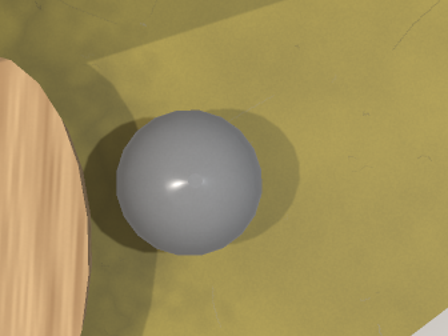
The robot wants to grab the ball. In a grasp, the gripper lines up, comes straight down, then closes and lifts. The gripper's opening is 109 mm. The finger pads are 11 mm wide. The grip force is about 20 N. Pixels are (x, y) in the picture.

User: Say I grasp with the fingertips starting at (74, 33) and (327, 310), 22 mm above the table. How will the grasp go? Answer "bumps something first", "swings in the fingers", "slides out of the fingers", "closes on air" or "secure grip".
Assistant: secure grip
